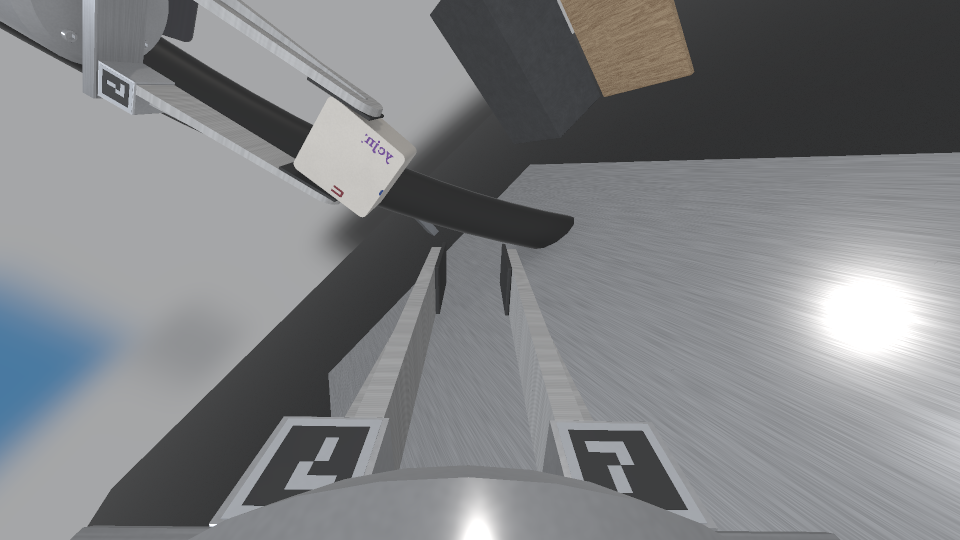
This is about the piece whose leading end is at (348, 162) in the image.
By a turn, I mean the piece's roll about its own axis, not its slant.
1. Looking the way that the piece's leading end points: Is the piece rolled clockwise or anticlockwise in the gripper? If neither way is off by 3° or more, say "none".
anticlockwise

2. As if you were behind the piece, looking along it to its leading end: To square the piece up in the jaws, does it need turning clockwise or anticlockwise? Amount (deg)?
clockwise, 8°

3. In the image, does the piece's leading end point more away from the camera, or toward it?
toward
